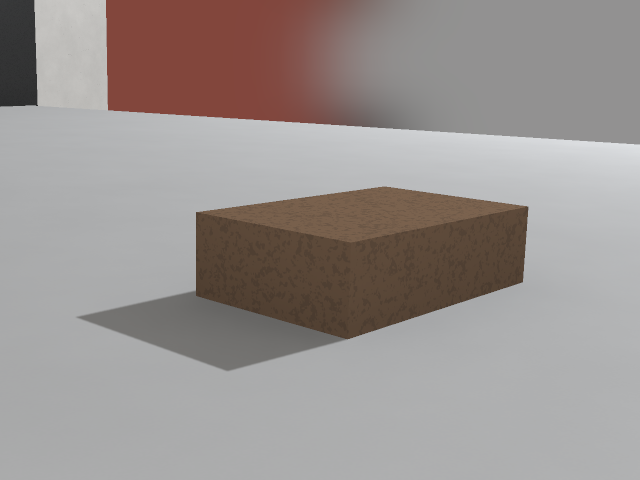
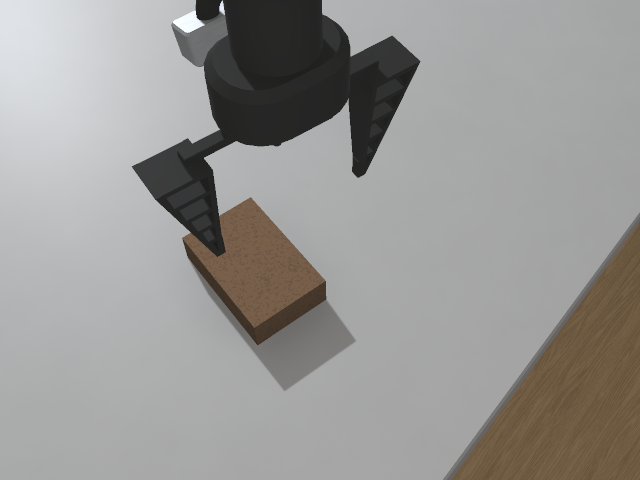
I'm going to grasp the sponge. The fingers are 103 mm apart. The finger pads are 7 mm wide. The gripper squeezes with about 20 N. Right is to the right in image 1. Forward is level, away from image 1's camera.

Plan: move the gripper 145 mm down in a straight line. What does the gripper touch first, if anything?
The table
